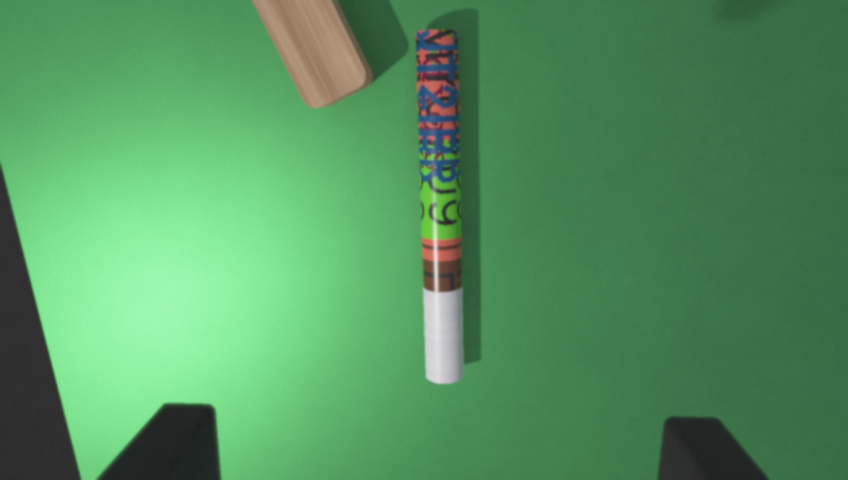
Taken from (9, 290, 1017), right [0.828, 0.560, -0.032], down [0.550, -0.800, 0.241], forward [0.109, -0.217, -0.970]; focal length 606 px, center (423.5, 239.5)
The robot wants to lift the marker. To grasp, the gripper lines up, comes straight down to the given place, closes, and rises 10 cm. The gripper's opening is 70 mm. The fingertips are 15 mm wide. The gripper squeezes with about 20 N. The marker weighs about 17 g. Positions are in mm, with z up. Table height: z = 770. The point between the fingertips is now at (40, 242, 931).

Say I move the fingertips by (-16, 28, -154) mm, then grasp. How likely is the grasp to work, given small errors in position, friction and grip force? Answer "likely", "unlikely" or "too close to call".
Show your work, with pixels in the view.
Open fingertips: (358, 154) and (536, 157)
Their height above the table: 8 mm
Way in: clear.
The fingers overlap it by 8 mm from their tips.
Width at the pads: 15 mm
Once gripped, the pads press on it head-on.
Weight: about 17 g
Center of mass: (441, 215), 24 mm horizontally from the middle of where it's gripped
The pads can hold that.
Answer: likely
